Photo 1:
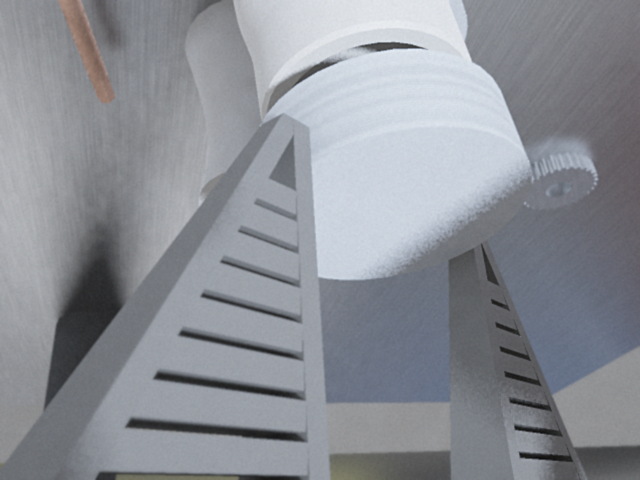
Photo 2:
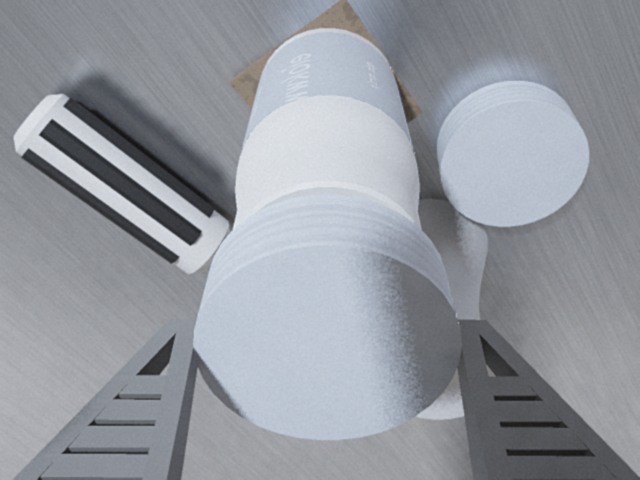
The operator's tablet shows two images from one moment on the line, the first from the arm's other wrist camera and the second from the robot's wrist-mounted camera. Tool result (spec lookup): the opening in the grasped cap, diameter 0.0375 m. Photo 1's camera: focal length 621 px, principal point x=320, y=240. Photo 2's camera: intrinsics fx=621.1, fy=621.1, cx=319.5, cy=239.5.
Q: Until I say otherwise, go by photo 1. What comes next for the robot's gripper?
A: It's lined up and straight, so guide it straight on.
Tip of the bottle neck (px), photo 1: x=369, y=111
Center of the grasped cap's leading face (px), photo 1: x=377, y=145
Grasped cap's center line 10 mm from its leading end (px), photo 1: x=390, y=195
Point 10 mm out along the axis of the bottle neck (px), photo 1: x=381, y=157
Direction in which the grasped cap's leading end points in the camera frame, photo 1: [-0.15, -0.86, 0.49]
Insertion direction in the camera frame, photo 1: [-0.16, -0.85, 0.50]
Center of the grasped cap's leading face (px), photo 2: x=327, y=296
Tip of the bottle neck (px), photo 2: x=327, y=270
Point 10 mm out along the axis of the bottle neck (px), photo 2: x=327, y=305
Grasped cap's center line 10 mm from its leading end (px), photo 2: x=327, y=336
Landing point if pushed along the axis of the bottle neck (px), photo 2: x=327, y=270
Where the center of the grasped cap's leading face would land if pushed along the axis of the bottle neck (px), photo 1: x=369, y=111
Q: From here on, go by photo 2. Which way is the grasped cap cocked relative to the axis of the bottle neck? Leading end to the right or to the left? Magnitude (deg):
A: 0.0 deg
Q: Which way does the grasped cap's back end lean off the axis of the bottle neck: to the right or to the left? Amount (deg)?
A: 0.0 deg
